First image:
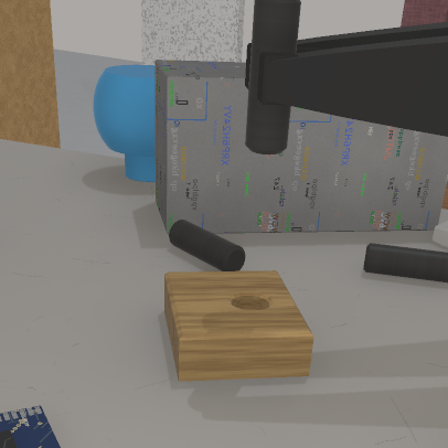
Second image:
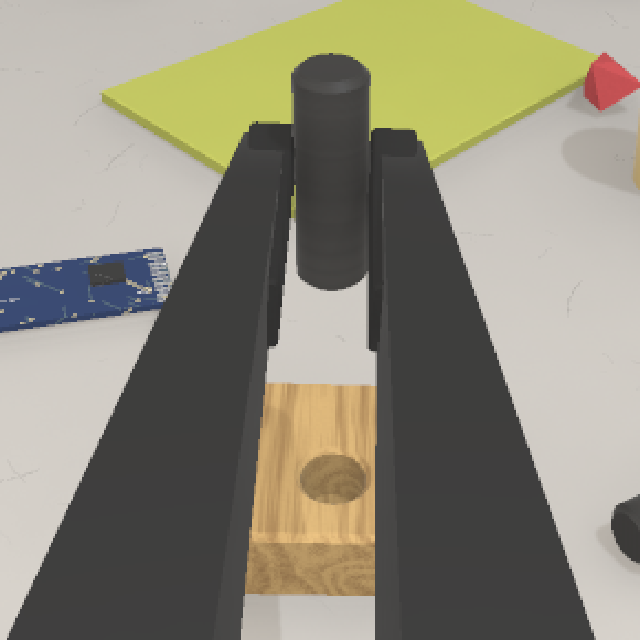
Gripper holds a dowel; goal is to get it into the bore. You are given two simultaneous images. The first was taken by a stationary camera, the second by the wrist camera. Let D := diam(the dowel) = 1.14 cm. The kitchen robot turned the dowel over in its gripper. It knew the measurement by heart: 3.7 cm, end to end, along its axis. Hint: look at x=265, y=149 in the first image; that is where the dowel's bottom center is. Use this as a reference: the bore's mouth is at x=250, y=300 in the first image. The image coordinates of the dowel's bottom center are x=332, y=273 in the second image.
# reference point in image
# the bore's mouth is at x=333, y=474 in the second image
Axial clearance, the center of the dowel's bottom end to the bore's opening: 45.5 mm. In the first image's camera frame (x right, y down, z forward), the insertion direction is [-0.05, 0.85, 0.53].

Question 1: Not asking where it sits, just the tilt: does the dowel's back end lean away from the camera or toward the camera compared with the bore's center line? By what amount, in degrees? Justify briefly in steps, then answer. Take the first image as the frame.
If it were straight, the dowel would be seen about 77° from end-on
It's seen about 74° from end-on
Its back end leans 77 - 74 = 3° toward the camera, so its bottom points away from the camera
=> toward, 3°
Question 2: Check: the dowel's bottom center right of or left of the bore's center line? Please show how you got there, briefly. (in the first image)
Bottom at x=265, y=149, bore at x=250, y=300
Gap along the axis ≈ 45.5 mm
Pushed straight in, it lands at x=254, y=303
Its miss has a component of 4.0 px right
Scale that way ≈ 3.27 px/mm
Offset = 4.0 / 3.27 = 1.2 mm
=> right
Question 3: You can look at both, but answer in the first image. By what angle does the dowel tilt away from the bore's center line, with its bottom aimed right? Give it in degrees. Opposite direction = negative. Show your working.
Bottom at x=265, y=149
30 mm back along its center line: x=275, y=26
If it were straight, that would be at x=274, y=26
The difference has a component of 0.8 px right
At about 4.03 px/mm, that's 0.8 / 4.03 = 0.2 mm
Its back end leans asin(0.2 / 30) = 0° that way
=> 0
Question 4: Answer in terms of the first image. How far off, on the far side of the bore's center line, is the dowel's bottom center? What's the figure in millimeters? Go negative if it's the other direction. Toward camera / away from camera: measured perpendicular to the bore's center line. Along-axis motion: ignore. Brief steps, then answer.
The first image: bottom at x=265, y=149, bore at x=250, y=300
The second image: bottom at x=332, y=273, bore at x=333, y=474
Let g be the gap along the axis, d the offset away from the first image's camera, and s the offset to the right in the first image
s ≈ 1.2 mm
In the first image it looks 40.7 mm out along the axis: 0.91 g + 0.41 d = 40.7
In the second image it looks -2.1 mm across the axis (right is positive): 0.98 d - 0.18 s = -2.1
Solving: g = 45.6 mm, d = -1.9 mm
=> -1.9
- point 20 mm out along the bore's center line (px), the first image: x=254, y=237
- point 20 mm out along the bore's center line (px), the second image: x=338, y=390
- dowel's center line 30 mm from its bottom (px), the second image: x=331, y=109
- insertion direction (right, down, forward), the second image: [-0.07, 0.87, 0.49]
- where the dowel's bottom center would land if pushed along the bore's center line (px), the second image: x=321, y=477
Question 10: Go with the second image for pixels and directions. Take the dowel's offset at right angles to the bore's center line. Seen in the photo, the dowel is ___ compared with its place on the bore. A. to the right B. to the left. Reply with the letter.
B
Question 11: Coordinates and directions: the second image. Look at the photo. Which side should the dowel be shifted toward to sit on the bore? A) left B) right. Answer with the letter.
B
